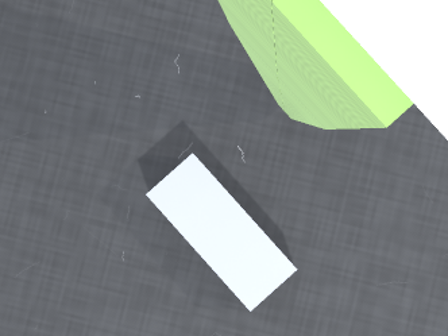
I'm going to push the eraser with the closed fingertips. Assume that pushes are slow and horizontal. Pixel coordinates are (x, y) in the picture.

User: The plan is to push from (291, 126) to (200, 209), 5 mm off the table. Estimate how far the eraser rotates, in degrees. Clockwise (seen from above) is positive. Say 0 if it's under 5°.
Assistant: -34
